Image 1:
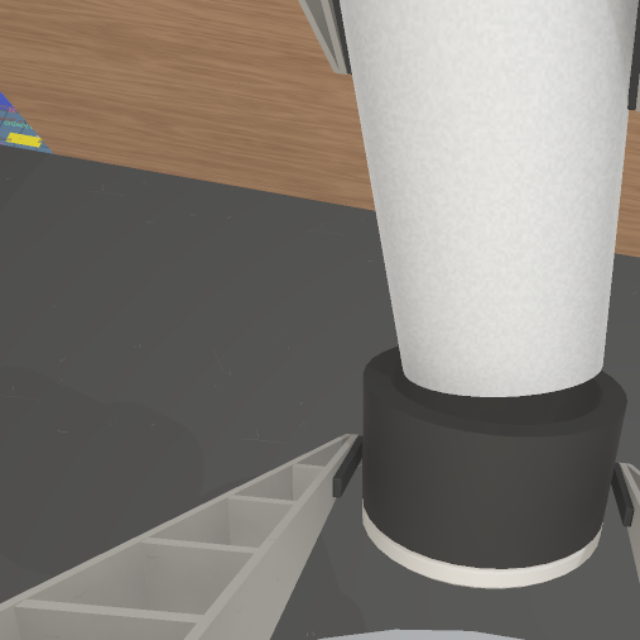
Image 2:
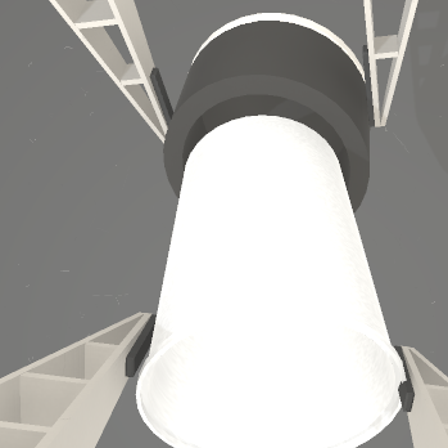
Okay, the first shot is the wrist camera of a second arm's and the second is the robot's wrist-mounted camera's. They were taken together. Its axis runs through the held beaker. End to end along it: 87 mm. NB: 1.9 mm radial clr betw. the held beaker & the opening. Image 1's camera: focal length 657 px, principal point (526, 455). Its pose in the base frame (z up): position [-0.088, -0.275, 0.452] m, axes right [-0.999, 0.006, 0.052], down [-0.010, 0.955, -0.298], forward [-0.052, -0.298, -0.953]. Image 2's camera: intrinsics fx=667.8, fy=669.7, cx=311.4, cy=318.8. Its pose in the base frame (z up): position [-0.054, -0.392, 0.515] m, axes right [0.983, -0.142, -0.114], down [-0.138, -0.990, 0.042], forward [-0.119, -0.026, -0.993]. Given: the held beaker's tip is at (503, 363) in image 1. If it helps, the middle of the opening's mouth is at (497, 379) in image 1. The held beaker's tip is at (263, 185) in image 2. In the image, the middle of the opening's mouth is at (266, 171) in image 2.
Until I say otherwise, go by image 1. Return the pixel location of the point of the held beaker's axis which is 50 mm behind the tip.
(496, 158)
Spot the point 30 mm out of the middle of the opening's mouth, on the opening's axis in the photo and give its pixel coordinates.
(509, 265)
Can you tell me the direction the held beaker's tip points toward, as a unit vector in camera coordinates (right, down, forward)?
[0.02, 0.91, 0.42]
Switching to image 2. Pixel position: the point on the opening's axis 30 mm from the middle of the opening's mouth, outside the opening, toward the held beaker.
(255, 229)
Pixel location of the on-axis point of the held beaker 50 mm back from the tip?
(268, 293)
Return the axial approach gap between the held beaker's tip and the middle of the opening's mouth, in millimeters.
3.9 mm
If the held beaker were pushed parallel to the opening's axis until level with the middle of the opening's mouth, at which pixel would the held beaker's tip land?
(264, 178)
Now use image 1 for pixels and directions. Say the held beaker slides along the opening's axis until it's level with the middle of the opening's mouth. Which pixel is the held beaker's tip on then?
(501, 376)
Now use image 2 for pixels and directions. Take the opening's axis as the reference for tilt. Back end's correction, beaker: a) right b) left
b
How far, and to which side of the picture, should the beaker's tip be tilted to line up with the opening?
8° to the right
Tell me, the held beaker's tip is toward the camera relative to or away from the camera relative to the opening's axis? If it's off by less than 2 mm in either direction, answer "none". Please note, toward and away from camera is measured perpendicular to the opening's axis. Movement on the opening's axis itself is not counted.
away
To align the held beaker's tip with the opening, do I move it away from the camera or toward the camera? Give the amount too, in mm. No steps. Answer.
toward, 2.9 mm
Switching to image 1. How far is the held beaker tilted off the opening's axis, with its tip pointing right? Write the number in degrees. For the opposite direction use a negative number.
+8
